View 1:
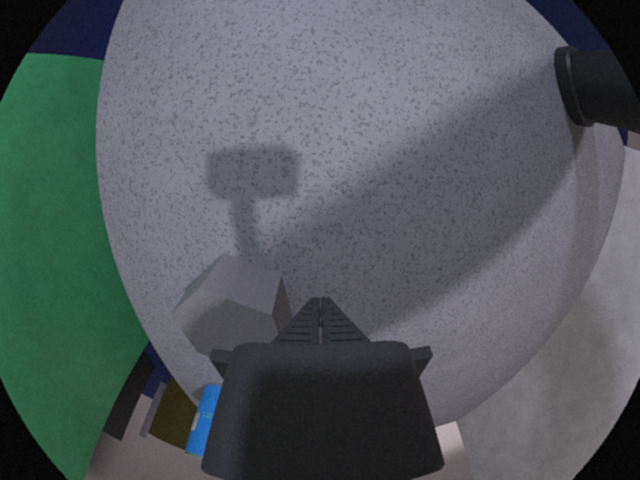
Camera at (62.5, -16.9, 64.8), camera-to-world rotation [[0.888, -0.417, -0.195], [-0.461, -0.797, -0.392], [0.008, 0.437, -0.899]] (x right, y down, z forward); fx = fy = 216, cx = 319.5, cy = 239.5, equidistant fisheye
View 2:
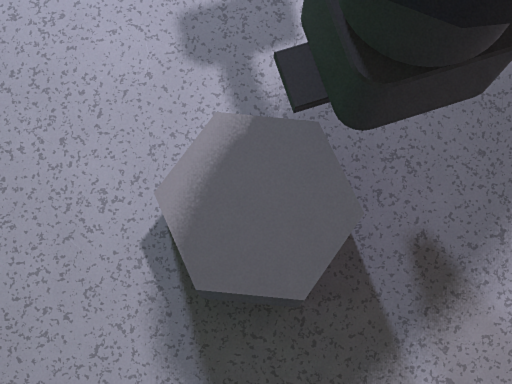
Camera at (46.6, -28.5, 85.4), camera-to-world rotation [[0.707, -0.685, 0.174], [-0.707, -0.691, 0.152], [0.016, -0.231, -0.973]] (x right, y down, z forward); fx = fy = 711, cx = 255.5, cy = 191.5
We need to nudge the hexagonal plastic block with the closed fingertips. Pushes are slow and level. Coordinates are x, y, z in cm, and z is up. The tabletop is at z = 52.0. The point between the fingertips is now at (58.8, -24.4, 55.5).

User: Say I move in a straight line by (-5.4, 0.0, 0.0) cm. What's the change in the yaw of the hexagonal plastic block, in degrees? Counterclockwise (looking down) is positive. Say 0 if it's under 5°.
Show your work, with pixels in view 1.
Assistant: The push goes from (320, 300) to (247, 326).
In view 1, it goes mostly left.
The center of mass is at (235, 317). Projected to the push's height, it's at (229, 331).
The push's line passes through the center of mass.
Pushing left, through the center of mass, slides it with almost no turn.
Answer: 0
